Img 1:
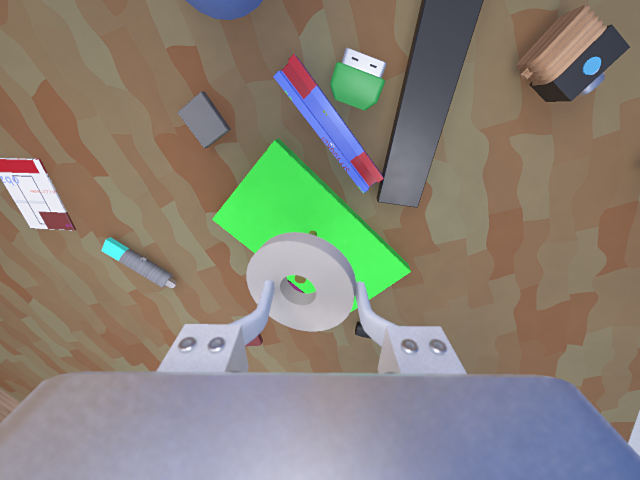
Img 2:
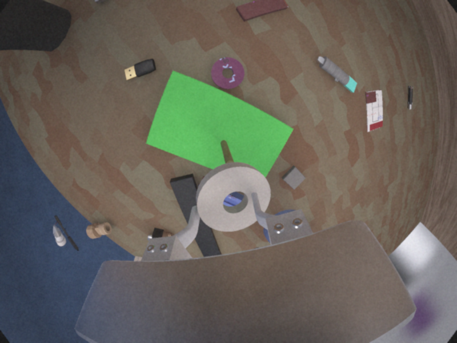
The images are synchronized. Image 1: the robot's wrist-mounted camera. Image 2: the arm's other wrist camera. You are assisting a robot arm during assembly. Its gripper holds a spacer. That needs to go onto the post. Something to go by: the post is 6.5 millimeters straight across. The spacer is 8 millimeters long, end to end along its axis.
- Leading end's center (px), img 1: (303, 279)
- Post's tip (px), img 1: (300, 278)
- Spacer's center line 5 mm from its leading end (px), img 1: (300, 285)
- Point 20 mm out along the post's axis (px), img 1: (293, 304)
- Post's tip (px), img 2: (230, 164)
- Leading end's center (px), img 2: (232, 196)
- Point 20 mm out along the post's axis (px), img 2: (234, 177)
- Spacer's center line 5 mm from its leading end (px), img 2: (234, 200)
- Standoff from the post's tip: 18.1 mm
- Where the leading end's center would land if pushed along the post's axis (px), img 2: (229, 182)
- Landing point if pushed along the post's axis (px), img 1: (309, 258)

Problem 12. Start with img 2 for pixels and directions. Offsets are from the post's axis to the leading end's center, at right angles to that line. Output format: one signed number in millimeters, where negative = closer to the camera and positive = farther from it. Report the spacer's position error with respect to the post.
14.2

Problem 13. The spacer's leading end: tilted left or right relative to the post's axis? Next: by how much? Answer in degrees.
Left, 8 degrees
